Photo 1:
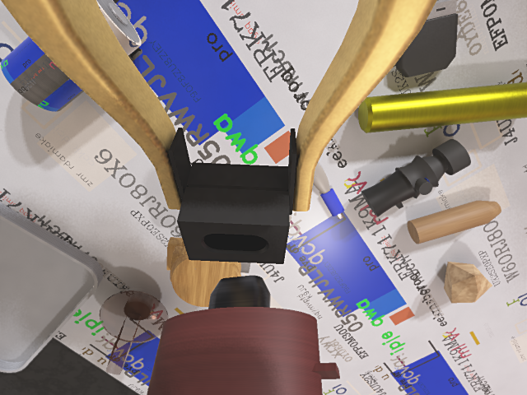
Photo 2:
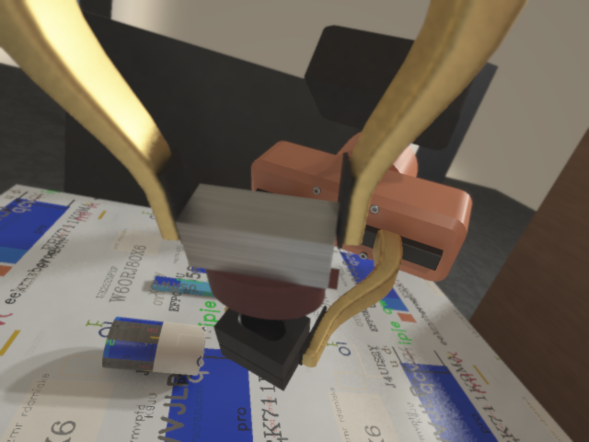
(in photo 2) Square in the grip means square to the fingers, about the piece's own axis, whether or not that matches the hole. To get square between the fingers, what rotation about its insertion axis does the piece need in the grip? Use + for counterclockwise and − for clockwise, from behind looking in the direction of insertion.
9°

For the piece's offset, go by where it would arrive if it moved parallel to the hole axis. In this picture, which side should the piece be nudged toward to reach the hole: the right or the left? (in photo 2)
It should be nudged toward the left.

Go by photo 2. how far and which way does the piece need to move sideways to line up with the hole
2.5 mm left

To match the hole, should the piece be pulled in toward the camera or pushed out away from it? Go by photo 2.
Pushed out

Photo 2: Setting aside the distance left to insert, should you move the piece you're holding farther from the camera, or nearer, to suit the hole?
Farther

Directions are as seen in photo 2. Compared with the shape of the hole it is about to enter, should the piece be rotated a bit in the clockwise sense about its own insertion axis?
Yes
